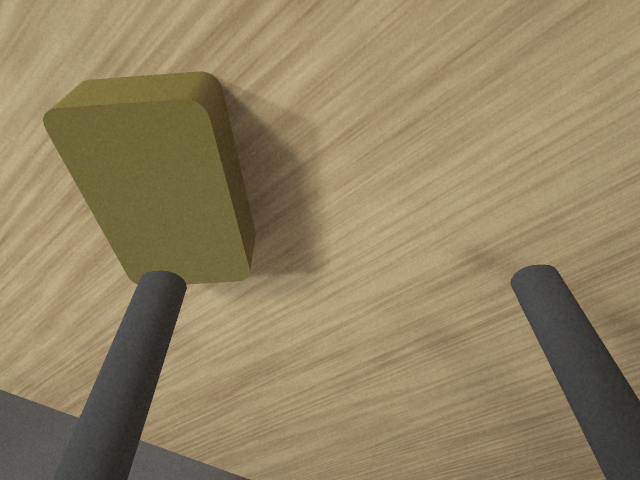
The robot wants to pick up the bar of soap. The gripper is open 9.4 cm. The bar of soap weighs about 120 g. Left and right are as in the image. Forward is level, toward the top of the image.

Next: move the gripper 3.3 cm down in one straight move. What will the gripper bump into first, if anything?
Nothing

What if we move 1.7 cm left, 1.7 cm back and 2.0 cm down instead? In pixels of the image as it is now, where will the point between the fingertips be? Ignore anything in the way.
(294, 272)

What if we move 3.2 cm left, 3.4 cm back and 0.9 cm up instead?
(247, 371)

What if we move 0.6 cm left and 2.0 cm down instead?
(326, 235)

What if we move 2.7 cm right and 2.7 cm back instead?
(424, 334)
